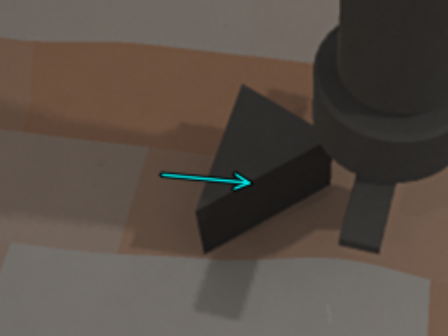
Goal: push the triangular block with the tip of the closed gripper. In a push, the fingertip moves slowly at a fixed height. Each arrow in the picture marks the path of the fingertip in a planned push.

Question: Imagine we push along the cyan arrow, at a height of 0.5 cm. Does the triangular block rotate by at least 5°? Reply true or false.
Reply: false
